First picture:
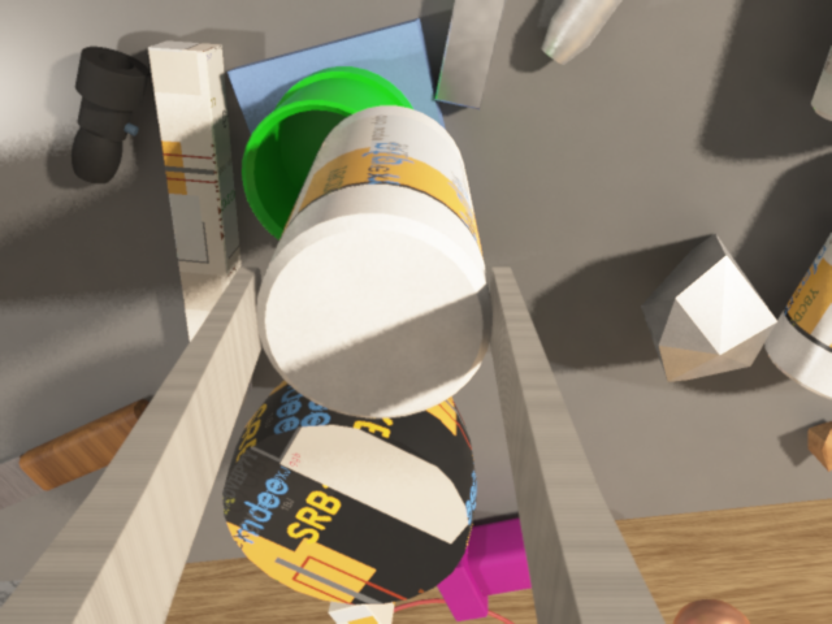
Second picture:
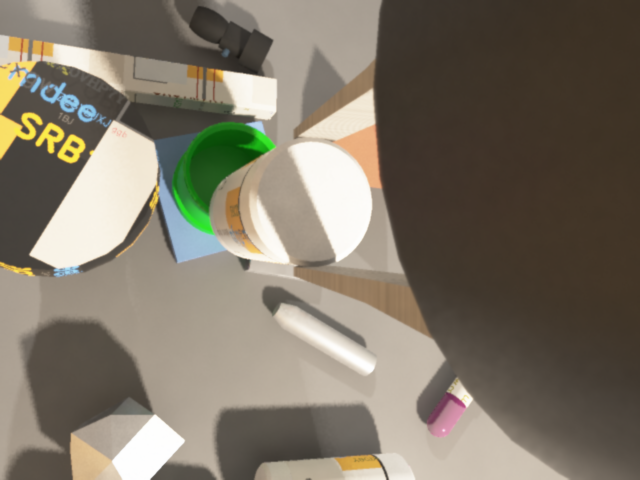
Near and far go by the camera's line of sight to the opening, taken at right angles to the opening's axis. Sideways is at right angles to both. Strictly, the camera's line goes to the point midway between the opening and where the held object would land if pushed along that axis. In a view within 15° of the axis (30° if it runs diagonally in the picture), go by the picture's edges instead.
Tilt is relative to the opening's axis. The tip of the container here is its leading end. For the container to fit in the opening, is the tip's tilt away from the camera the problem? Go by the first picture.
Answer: Yes
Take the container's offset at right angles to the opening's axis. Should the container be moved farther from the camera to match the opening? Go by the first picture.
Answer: Yes
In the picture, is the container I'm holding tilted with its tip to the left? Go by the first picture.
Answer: Yes
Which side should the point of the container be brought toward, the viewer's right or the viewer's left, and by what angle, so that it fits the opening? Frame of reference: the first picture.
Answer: The viewer's right, 5°
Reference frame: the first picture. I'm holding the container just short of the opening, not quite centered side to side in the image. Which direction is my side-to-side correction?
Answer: Leftward.
